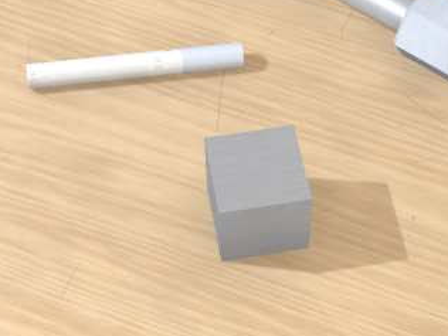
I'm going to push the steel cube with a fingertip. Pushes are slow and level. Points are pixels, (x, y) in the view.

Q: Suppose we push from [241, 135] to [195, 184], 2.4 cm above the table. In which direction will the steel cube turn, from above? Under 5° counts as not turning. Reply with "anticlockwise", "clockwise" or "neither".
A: anticlockwise
